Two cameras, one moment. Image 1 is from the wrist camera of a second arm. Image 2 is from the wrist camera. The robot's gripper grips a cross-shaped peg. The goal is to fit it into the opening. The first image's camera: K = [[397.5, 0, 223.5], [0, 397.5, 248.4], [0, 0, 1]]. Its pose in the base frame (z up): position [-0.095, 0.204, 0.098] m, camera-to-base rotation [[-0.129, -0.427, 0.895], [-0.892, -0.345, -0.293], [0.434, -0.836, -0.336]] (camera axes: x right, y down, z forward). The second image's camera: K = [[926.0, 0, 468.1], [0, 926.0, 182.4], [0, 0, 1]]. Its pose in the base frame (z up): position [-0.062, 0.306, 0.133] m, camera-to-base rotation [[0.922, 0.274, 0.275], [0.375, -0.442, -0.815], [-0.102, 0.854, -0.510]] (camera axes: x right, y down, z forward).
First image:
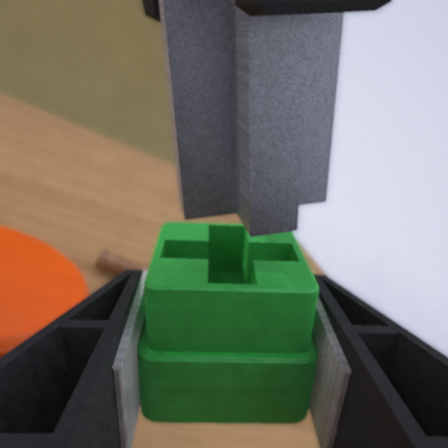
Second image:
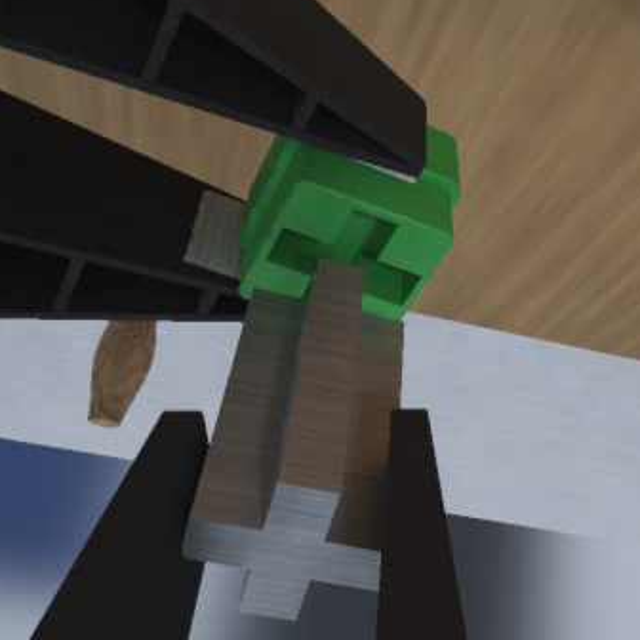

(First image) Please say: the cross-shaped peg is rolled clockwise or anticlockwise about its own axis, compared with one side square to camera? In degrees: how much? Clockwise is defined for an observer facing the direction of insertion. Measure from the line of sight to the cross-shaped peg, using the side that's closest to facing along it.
anticlockwise, 16°

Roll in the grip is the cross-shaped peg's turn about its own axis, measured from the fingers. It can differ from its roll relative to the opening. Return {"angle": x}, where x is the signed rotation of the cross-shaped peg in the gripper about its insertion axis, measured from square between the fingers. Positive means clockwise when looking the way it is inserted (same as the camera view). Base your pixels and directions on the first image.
{"angle": 17}

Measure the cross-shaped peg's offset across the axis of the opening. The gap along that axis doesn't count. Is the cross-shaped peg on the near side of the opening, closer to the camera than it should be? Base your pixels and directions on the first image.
Yes

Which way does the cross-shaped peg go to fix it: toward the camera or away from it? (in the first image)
Away from the camera, 1.0 mm.

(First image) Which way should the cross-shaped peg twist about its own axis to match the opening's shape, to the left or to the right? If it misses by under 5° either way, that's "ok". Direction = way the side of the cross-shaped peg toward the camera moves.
left

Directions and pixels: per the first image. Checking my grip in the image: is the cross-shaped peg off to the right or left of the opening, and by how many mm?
Right, 3.0 mm

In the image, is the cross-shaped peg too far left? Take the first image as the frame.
No

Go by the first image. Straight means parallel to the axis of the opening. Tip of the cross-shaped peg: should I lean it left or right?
Left.

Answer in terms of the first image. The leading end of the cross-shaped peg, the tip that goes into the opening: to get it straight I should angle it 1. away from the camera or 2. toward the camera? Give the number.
2

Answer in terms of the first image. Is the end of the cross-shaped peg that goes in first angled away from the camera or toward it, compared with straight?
away
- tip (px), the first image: [251, 202]
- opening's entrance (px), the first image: [229, 250]
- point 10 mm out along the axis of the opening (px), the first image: [232, 190]
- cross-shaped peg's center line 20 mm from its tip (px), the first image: [250, 54]
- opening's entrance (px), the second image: [344, 268]
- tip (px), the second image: [324, 321]
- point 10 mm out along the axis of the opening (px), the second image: [341, 318]
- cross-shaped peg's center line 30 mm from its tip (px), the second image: [296, 497]
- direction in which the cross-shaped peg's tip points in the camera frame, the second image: [-0.03, -0.52, 0.86]
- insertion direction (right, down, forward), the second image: [-0.06, -0.61, 0.79]
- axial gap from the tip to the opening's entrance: 8.6 mm
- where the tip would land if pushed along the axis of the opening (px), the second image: [328, 278]
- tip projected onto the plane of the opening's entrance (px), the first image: [247, 254]

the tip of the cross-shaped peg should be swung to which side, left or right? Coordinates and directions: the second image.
left

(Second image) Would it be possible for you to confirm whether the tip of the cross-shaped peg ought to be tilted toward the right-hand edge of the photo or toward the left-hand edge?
It ought to be tilted toward the left-hand edge.
